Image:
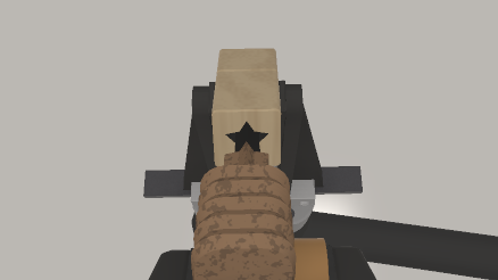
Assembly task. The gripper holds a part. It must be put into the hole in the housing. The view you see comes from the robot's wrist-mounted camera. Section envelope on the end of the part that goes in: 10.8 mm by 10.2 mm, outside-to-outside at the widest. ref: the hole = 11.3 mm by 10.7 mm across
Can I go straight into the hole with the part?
Yes. It's lined up and straight, so push it straight in.
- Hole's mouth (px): [247, 139]
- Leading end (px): [246, 159]
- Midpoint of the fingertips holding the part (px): [261, 258]
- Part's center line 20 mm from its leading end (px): [245, 219]
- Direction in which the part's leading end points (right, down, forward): [-0.02, -0.44, 0.90]
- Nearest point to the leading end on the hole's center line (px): [246, 159]
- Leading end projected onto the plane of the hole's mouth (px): [247, 139]
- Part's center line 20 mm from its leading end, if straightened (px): [245, 219]
